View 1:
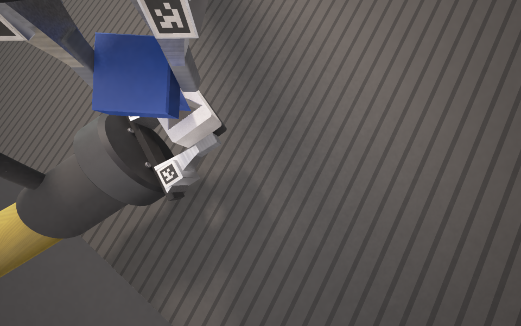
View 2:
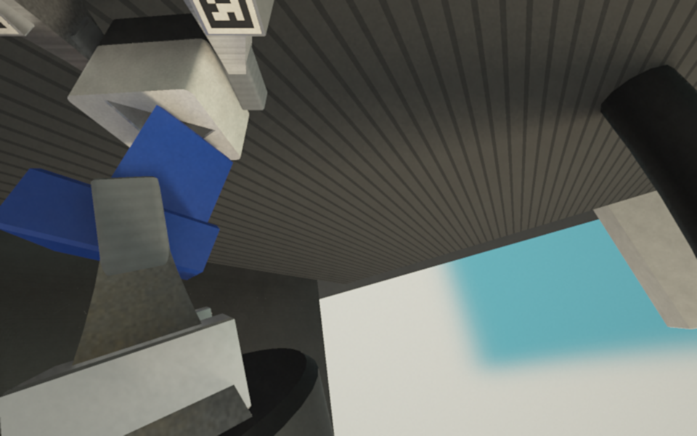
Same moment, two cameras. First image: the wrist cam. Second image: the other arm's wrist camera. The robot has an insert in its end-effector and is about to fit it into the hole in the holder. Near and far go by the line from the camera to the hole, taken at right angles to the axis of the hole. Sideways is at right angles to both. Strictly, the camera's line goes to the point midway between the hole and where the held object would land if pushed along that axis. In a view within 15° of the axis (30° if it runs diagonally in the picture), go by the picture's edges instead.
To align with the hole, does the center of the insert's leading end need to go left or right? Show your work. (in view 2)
Leading end at (186, 138), hole at (166, 132)
Gap along the axis ≈ 2.5 mm
Pushed straight in, it lands at (187, 132)
Its miss has a component of 20.2 px right
Scale that way ≈ 3.41 px/mm
Offset = 20.2 / 3.41 = 5.9 mm
Answer: Left

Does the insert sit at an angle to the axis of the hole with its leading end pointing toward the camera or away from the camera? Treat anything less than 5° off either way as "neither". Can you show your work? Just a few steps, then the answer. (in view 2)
If it were straight, the insert would be seen about 57° from end-on
It's seen about 64° from end-on
Its rear end leans 64 - 57 = 7° away from the camera, so its leading end points toward the camera
Answer: Toward

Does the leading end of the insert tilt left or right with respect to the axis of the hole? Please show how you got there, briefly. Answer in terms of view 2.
Leading end at (186, 138)
10 mm back along its center line: (173, 161)
If it were straight, that would be at (178, 161)
The difference has a component of 4.6 px left
At about 3.55 px/mm, that's 4.6 / 3.55 = 1.3 mm
Its rear end leans asin(1.3 / 10) = 7° that way, so its leading end points right
Answer: Right

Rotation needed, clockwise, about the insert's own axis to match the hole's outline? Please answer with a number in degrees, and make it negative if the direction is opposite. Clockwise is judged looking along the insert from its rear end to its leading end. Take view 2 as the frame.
-39
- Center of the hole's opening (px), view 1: (179, 108)
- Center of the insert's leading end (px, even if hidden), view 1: (172, 98)
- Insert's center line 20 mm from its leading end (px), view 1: (157, 89)
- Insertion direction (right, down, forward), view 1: [0.11, 0.13, 0.99]
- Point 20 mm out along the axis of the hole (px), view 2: (149, 180)
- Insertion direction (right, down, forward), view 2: [0.00, -0.91, 0.41]
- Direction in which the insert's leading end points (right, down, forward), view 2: [0.17, -0.90, 0.39]
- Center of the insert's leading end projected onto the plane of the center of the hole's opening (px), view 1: (174, 100)

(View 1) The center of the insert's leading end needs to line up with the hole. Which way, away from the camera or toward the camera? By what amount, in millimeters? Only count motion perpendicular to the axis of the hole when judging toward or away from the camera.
7.1 mm toward

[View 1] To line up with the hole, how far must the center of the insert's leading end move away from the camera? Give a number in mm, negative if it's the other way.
-7.1
